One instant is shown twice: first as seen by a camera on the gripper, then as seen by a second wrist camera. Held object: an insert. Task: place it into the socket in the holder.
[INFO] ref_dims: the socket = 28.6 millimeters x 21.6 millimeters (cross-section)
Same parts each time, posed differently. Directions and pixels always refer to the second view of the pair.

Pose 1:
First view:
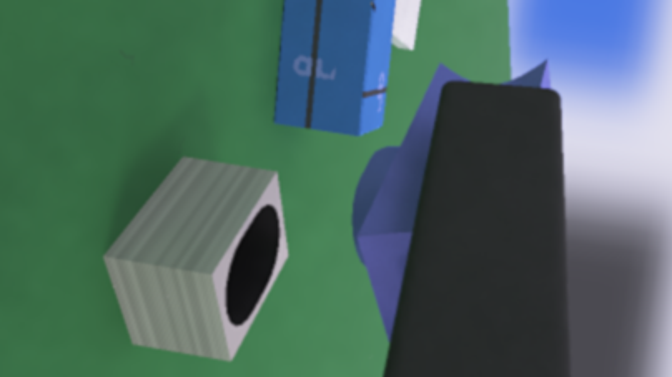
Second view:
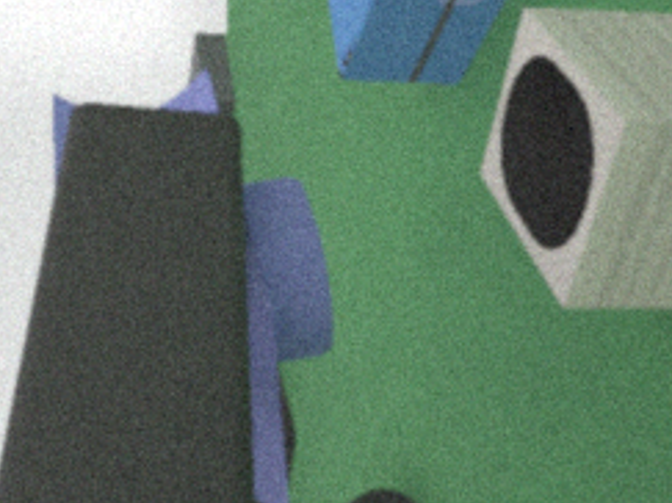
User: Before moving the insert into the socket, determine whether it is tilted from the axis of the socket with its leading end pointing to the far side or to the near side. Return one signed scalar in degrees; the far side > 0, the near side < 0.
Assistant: -6
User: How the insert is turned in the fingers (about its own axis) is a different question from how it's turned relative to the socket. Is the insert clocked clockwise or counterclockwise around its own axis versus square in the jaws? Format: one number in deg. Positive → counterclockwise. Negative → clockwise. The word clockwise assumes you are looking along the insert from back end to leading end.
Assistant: 1
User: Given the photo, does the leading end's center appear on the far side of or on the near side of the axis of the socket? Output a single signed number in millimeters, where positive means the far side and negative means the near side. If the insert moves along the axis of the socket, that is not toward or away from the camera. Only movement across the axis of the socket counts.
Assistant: 12.2

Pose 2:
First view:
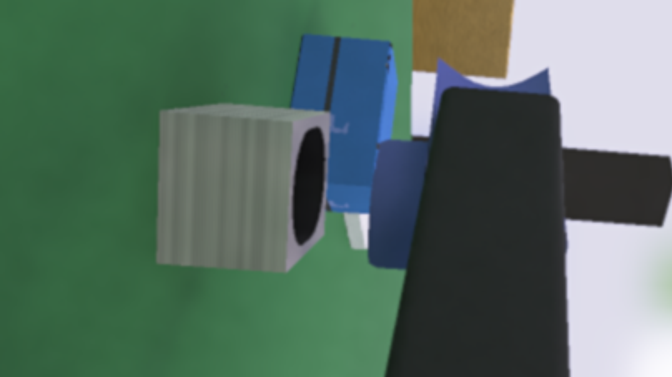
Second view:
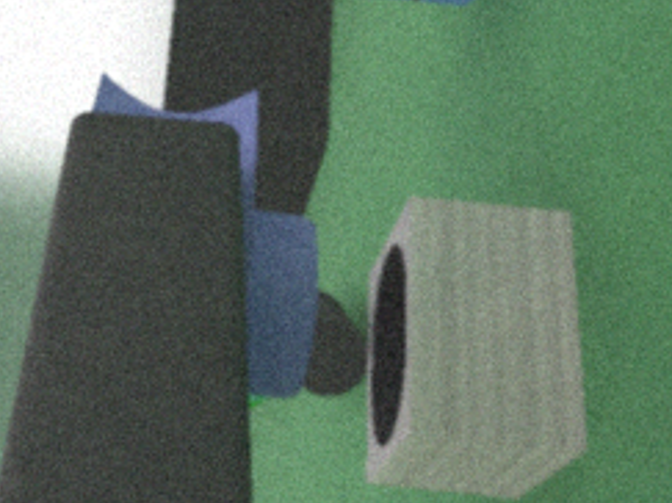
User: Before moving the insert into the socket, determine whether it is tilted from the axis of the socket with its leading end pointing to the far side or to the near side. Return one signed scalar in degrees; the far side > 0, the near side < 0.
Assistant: -1
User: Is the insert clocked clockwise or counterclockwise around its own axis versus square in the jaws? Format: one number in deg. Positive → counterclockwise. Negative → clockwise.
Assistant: 0
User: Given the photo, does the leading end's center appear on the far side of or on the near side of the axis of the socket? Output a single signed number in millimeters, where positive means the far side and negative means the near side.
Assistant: -1.4

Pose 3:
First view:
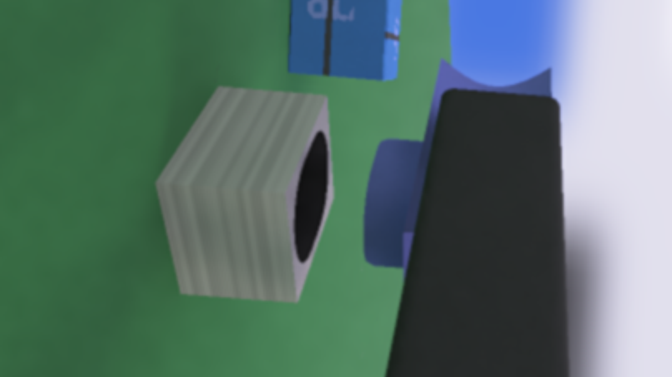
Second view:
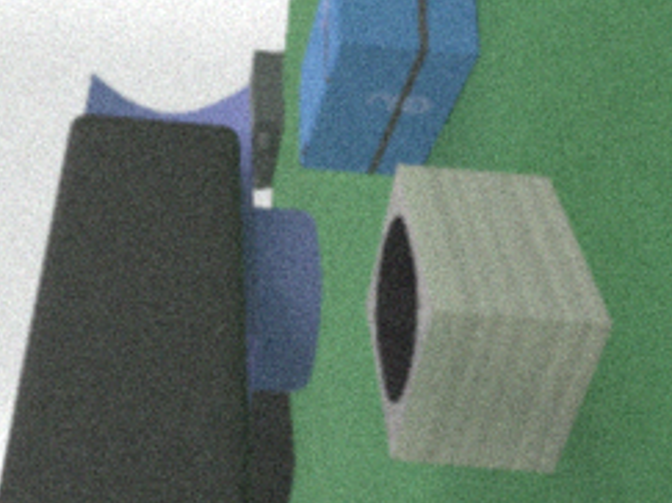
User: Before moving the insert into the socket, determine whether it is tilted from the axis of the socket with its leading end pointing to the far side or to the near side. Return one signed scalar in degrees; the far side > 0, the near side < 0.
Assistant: 0
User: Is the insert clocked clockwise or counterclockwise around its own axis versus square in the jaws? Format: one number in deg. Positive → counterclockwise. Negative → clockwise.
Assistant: 0
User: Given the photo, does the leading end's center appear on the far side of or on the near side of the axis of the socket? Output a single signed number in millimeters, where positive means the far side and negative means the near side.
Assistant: 0.0

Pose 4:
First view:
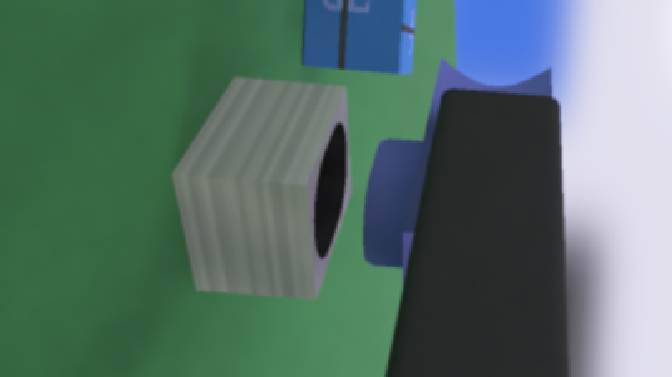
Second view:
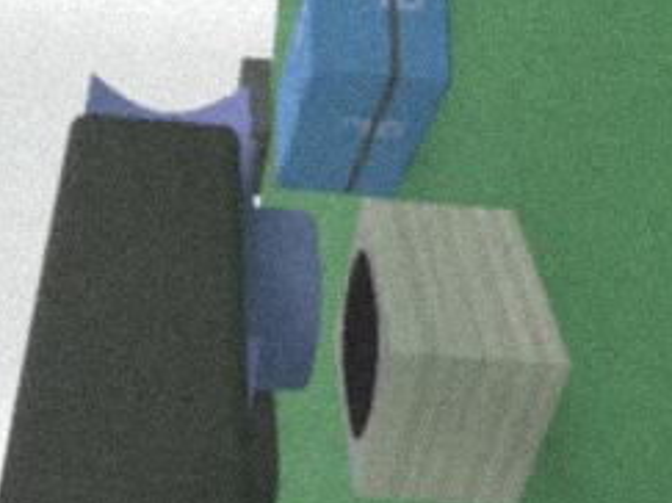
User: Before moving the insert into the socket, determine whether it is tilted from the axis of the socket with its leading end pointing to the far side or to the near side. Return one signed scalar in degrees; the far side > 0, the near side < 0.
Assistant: 0
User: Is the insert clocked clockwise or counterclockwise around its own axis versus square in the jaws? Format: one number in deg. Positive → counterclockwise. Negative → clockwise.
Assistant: 0
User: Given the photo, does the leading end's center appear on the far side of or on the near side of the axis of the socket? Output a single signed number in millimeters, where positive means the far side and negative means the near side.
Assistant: -0.3

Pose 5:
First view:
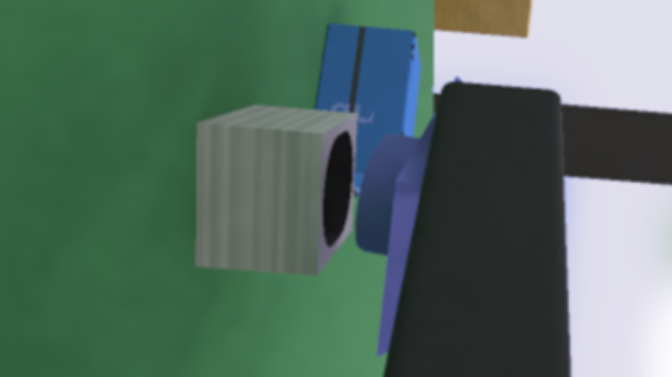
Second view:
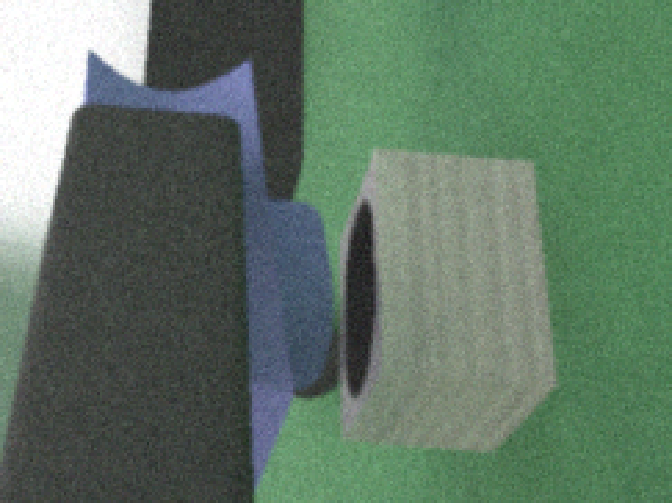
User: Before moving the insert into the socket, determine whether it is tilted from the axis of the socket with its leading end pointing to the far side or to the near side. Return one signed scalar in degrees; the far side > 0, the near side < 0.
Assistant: 6
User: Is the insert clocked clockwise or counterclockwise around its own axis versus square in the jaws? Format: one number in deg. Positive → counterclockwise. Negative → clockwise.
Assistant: -12
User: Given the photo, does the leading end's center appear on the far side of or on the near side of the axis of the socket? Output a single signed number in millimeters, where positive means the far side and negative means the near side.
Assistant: 0.1

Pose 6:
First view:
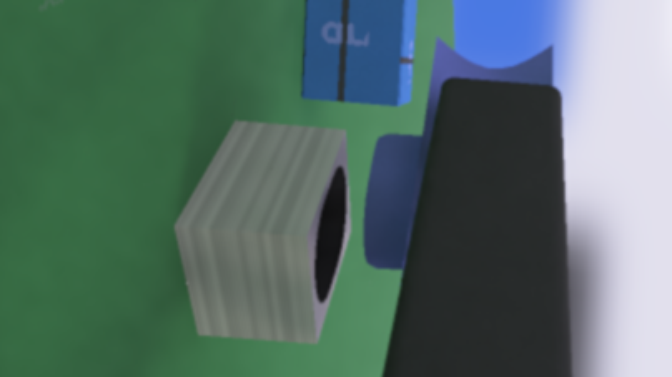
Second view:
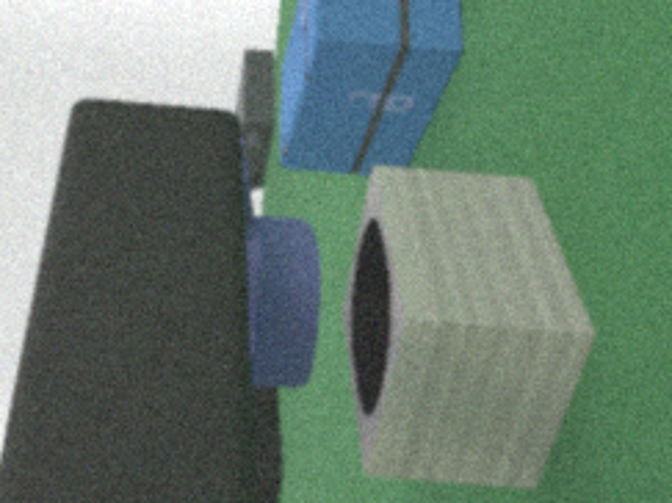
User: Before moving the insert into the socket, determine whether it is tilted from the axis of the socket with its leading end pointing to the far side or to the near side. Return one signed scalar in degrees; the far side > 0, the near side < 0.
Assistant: -1
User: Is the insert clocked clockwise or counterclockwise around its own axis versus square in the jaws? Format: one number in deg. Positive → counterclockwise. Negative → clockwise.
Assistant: 16
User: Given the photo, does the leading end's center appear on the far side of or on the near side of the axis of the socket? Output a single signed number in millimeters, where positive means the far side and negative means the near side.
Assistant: 7.5
